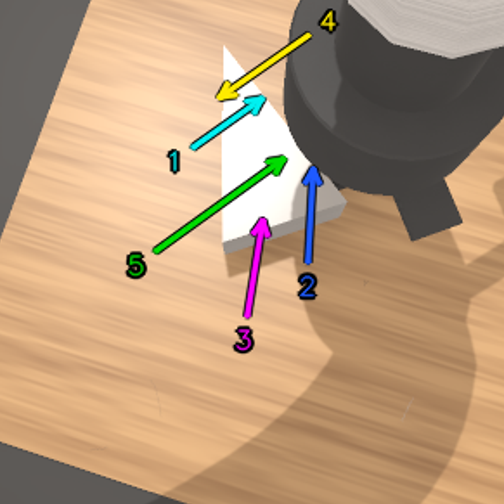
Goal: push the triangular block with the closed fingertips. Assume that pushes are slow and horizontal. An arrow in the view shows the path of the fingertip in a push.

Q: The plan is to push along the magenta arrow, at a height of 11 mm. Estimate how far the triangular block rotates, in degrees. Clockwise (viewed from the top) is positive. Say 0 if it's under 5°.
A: 0
